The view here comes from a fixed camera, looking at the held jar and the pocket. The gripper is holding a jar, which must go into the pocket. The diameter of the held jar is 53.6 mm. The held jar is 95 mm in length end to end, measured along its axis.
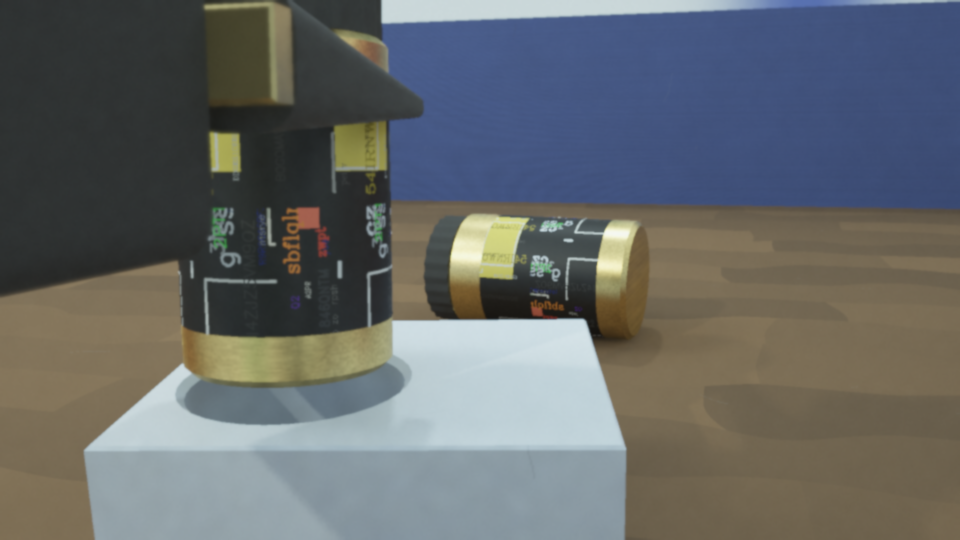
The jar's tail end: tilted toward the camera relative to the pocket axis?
No

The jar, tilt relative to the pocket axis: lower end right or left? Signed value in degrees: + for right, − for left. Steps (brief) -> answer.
Lower end at x=291, y=363
50 mm back along its center line: x=285, y=171
If it were straight, that would be at x=277, y=173
The difference has a component of 7.3 px right
At about 4.05 px/mm, that's 7.3 / 4.05 = 1.8 mm
Its tail end leans asin(1.8 / 50) = 2° that way, so its lower end points left
Answer: -2
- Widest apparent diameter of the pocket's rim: 222 px
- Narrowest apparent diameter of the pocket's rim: 73 px
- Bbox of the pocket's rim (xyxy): [183, 346, 404, 421]
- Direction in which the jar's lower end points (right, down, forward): [0.01, 0.99, 0.12]
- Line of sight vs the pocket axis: 71 degrees
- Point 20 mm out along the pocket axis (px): x=291, y=306
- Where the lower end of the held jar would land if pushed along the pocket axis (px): x=292, y=380
